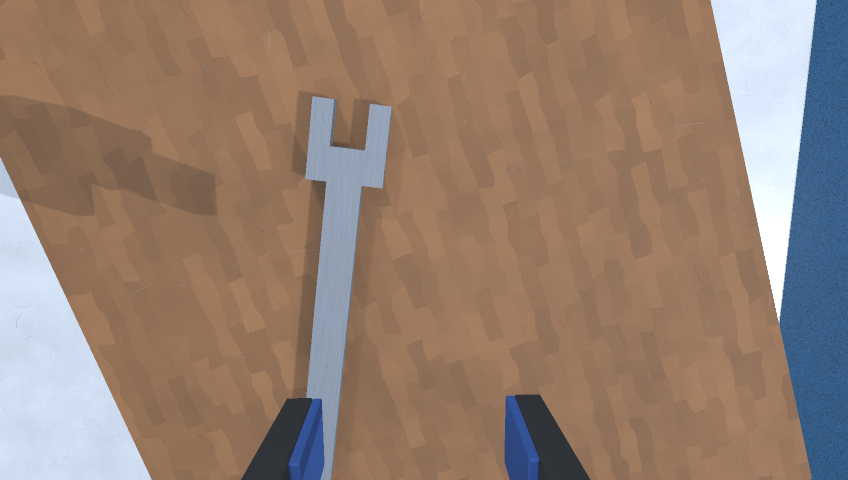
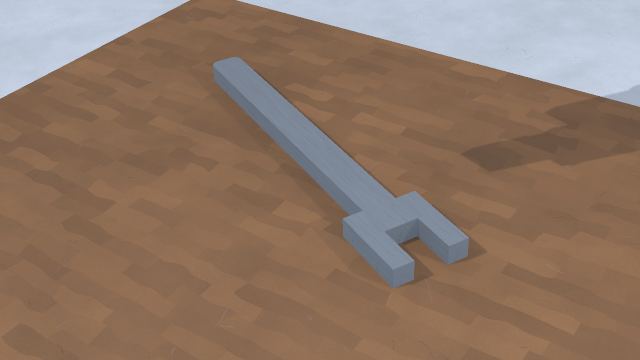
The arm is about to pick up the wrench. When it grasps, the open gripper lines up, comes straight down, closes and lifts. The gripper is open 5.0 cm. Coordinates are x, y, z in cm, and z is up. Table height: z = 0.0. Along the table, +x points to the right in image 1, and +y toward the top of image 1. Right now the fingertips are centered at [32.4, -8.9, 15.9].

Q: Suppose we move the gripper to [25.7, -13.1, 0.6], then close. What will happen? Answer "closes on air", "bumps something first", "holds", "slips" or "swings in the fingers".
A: bumps something first

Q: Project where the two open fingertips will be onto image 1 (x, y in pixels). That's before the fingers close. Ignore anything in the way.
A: [248, 359] and [338, 357]

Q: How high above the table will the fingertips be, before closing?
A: 0.6 cm

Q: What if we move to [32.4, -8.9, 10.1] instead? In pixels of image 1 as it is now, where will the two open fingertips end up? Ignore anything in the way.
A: [347, 351] and [479, 349]

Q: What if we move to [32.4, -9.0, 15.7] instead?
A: [324, 433] and [503, 430]

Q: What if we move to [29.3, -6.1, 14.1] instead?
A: [225, 316] and [394, 313]
